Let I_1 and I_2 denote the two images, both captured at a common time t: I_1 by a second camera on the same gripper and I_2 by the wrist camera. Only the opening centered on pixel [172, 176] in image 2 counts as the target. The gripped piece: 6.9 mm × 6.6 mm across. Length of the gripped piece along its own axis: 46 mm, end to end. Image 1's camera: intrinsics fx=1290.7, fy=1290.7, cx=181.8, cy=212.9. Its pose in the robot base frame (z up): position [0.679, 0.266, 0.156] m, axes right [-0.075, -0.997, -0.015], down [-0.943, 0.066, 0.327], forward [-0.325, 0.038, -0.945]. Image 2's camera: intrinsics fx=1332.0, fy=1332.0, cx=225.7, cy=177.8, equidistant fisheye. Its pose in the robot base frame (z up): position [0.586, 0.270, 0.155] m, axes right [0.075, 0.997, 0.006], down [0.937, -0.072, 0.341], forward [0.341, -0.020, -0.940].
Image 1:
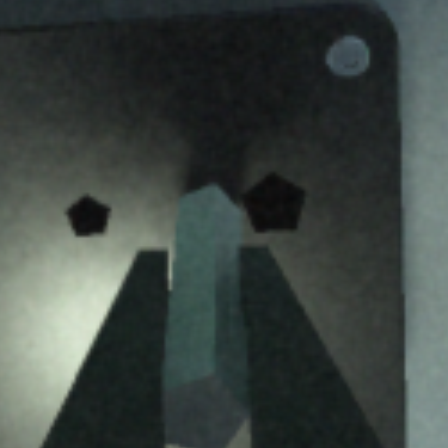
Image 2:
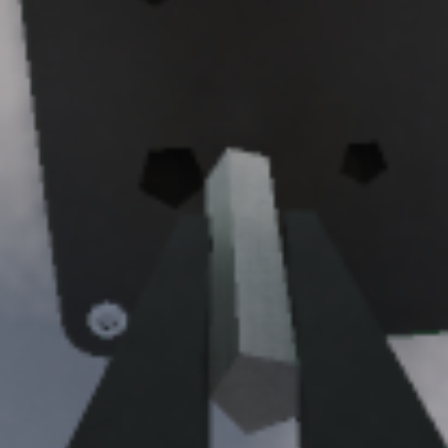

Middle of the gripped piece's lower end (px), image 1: (207, 214)
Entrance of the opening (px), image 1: (274, 204)
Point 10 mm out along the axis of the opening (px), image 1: (279, 236)
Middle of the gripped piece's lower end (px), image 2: (240, 178)
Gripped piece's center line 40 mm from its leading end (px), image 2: (255, 355)
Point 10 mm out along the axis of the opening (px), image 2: (168, 210)
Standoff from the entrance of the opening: 2.0 mm
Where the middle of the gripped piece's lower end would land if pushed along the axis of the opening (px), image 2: (240, 171)
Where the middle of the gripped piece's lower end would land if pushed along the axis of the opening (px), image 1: (207, 208)
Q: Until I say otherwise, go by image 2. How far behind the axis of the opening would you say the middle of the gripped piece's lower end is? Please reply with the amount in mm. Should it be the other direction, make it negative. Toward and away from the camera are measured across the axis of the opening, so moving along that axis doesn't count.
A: -0.7
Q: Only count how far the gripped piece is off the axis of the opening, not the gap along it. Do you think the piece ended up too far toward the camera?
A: Yes
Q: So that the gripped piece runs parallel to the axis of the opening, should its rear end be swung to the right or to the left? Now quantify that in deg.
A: Left, 1 degree
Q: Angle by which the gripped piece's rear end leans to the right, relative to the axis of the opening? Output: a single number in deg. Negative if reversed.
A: 1
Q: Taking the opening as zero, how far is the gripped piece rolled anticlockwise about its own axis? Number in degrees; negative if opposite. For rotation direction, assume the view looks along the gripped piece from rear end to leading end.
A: -18
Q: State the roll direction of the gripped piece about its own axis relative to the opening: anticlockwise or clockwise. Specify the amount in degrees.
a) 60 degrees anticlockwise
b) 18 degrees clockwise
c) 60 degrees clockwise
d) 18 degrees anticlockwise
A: b
